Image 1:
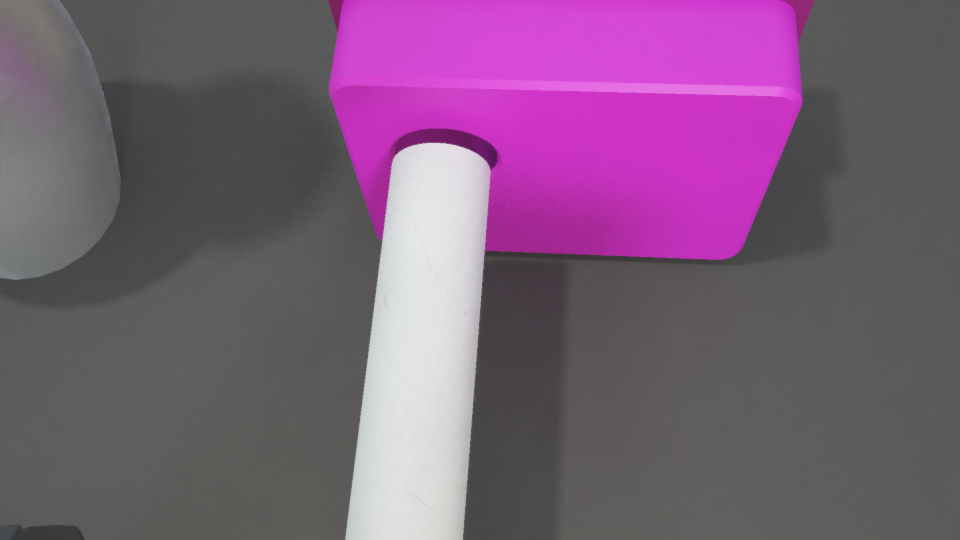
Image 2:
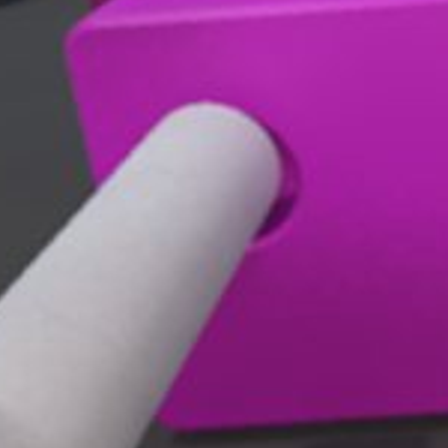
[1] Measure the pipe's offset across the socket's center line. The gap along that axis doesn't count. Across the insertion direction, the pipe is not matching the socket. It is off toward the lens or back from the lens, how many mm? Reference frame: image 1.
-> Toward the lens, 2.7 mm.
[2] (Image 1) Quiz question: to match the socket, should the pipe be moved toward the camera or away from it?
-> Away from it
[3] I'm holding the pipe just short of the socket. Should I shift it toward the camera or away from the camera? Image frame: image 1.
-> I should shift it away from the camera.
